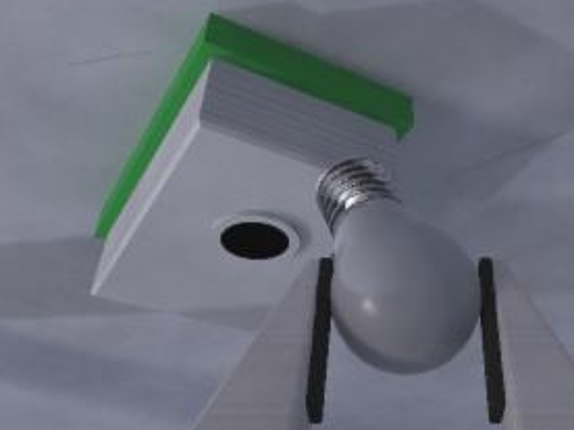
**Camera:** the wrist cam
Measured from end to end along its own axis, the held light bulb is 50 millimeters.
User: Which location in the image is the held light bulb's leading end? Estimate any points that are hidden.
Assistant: (348, 183)
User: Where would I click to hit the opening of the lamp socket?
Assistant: (255, 241)
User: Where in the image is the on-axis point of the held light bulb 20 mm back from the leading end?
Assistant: (378, 241)
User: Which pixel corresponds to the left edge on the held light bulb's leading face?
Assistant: (316, 187)
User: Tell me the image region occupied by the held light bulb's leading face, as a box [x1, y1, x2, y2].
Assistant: [316, 155, 379, 209]
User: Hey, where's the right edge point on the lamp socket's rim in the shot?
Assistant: (289, 243)
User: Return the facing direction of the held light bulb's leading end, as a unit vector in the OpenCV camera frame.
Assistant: [-0.37, -0.51, 0.77]
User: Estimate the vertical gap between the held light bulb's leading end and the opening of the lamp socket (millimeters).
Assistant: 5.1
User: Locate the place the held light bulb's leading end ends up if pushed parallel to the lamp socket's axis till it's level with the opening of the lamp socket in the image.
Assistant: (348, 166)
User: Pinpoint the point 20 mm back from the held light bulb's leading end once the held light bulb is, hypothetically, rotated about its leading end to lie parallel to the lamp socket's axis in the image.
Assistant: (346, 259)
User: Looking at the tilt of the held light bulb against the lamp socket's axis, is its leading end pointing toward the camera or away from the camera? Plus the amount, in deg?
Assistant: 15 deg away
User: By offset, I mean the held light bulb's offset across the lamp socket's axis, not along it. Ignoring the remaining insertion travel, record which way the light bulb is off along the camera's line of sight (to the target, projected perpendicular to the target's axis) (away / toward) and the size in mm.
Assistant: Toward, 34.1 mm
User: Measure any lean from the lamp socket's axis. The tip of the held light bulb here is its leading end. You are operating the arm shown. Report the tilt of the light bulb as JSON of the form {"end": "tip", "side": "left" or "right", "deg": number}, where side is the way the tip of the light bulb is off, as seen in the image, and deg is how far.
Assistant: {"end": "tip", "side": "left", "deg": 18}
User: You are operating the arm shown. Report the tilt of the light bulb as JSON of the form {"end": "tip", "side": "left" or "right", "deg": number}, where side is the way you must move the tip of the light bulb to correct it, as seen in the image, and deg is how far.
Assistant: {"end": "tip", "side": "right", "deg": 18}
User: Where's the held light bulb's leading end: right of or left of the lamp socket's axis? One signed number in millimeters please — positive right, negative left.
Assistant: 21.5
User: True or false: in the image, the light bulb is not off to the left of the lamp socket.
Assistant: True
